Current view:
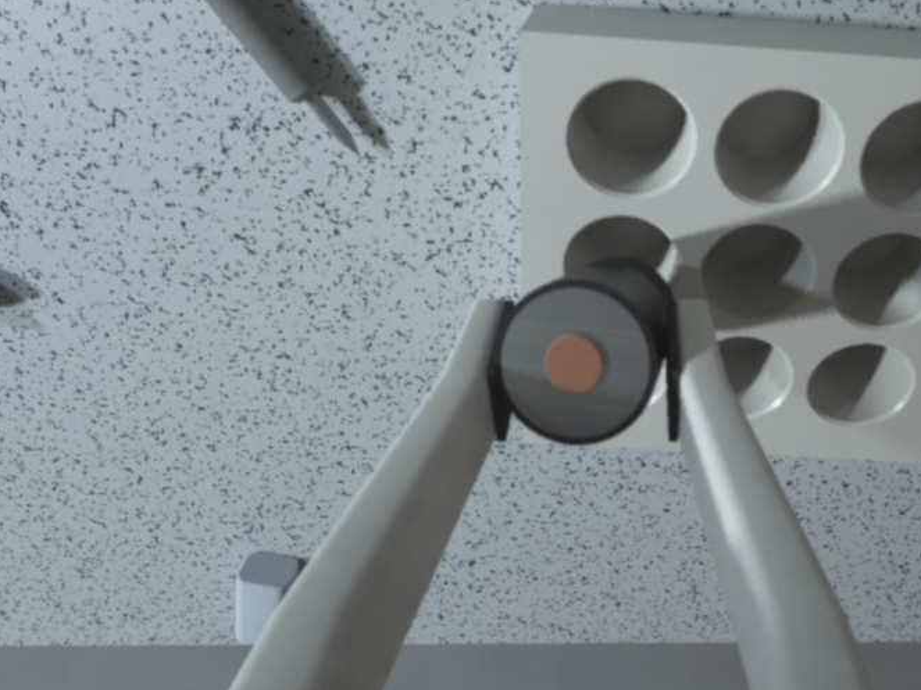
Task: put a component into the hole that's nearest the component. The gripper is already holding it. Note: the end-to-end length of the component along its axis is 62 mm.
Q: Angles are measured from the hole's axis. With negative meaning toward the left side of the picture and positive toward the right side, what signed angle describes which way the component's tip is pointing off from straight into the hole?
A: +7.7°
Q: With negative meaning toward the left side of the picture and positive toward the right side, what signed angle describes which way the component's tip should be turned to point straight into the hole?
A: -7.7°
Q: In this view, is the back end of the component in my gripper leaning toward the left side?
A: Yes
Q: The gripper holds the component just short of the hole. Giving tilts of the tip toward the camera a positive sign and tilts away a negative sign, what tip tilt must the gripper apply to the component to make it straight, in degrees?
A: +26.1°
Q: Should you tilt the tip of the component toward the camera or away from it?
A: toward
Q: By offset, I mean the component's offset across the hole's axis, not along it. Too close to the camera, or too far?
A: Too far.
